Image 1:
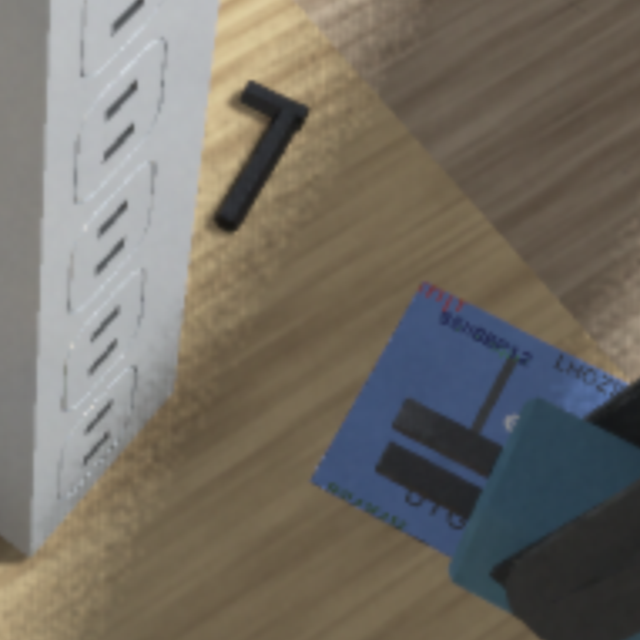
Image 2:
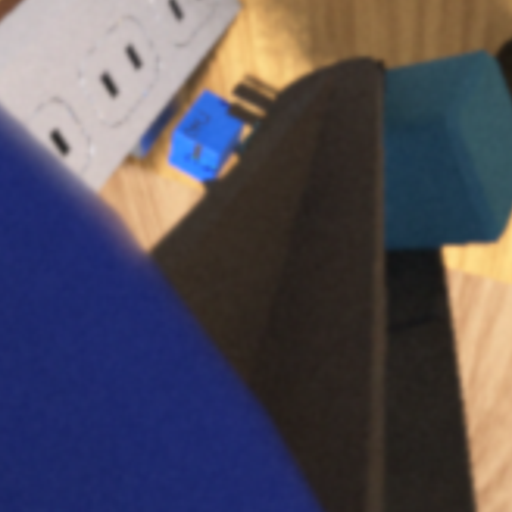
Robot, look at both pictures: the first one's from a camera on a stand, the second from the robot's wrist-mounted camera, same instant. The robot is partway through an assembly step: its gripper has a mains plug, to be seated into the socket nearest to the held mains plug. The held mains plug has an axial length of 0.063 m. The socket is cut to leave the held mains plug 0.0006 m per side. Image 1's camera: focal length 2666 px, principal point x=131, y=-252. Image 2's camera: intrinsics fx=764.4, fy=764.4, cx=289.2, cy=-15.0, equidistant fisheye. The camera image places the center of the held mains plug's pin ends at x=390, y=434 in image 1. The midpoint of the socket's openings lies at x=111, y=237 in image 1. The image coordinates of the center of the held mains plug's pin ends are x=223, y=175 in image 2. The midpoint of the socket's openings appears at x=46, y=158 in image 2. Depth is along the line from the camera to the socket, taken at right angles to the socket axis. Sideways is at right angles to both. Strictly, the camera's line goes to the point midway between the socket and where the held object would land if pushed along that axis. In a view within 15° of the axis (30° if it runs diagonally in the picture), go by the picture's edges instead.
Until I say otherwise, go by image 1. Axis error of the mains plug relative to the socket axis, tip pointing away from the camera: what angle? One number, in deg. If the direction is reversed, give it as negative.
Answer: -6.7
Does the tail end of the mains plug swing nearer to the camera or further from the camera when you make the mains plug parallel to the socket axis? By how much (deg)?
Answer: nearer, 6.7°
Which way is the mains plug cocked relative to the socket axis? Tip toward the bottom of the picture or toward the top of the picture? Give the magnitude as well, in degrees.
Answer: down, 7.6°
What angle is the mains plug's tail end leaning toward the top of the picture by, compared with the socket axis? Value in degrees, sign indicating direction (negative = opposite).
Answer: 7.6
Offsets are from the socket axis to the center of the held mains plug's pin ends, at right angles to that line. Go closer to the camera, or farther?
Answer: Closer.
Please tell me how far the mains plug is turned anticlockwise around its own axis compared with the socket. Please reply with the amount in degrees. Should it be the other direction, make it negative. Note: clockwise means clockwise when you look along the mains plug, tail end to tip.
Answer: -10.0
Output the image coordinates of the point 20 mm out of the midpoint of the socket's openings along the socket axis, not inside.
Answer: x=202, y=301
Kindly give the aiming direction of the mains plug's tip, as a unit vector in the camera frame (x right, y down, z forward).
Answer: [-0.88, -0.41, 0.25]
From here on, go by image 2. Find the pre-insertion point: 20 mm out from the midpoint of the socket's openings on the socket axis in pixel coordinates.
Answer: x=97, y=166
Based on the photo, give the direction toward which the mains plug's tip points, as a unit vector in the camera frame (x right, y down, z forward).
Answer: [-0.79, 0.22, 0.58]
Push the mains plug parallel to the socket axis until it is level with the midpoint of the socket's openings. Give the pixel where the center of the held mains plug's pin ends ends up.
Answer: x=48, y=152
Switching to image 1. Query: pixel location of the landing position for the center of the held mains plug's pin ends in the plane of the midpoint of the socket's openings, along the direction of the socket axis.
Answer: x=114, y=239
